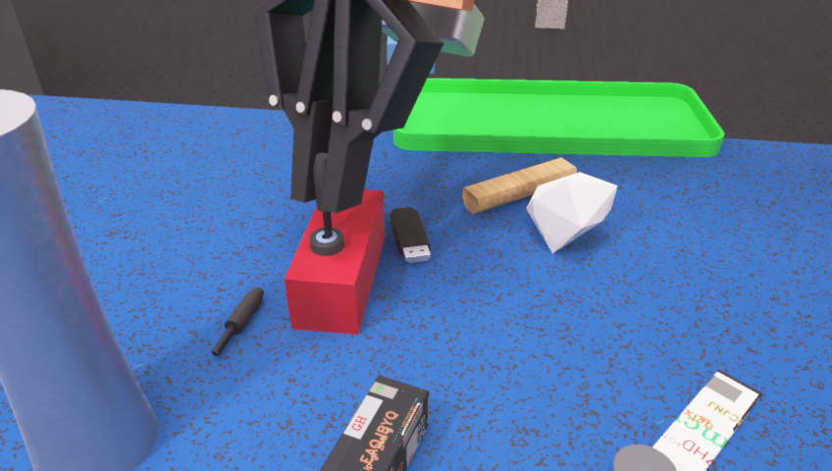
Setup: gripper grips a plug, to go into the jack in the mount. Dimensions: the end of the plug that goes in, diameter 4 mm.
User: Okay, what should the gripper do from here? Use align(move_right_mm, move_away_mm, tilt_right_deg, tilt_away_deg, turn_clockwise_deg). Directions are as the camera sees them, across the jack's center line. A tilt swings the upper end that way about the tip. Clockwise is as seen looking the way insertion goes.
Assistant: align(-1.1, 0.2, -1, 3, 0)
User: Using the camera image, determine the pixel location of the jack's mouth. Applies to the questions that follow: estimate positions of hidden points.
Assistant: [326, 236]
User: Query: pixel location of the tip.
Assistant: [328, 236]
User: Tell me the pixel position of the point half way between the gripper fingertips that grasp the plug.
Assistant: [326, 201]
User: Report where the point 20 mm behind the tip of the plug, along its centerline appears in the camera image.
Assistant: [325, 203]
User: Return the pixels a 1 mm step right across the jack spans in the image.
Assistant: 2.1
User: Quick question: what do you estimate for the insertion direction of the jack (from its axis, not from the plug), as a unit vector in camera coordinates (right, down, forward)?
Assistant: [0.00, 0.81, 0.58]
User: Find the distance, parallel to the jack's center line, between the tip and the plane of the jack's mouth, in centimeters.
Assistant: 0.02 cm
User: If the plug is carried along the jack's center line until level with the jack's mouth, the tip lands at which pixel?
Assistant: [328, 236]
